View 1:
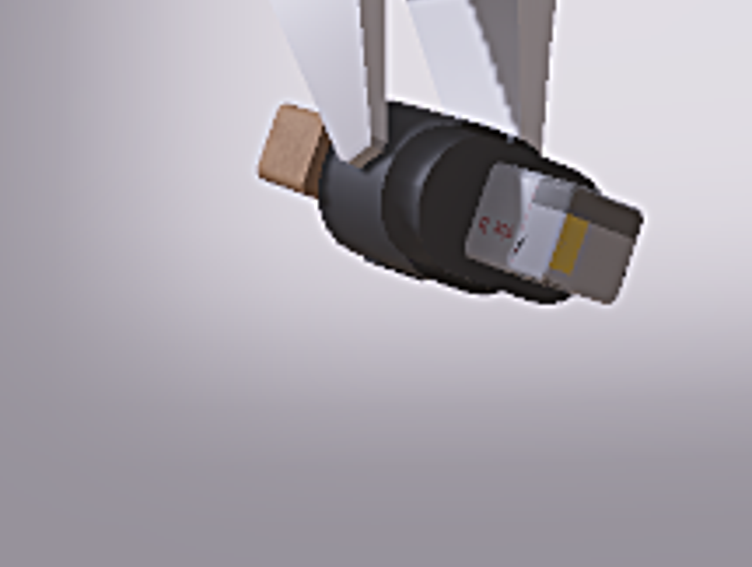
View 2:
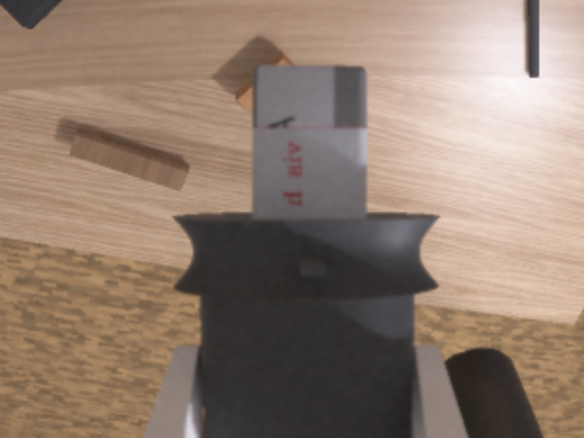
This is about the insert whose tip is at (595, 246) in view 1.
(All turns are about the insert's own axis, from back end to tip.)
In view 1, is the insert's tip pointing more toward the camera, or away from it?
Toward
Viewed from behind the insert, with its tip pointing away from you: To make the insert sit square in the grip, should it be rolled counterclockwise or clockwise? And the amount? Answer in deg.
5 degrees counterclockwise
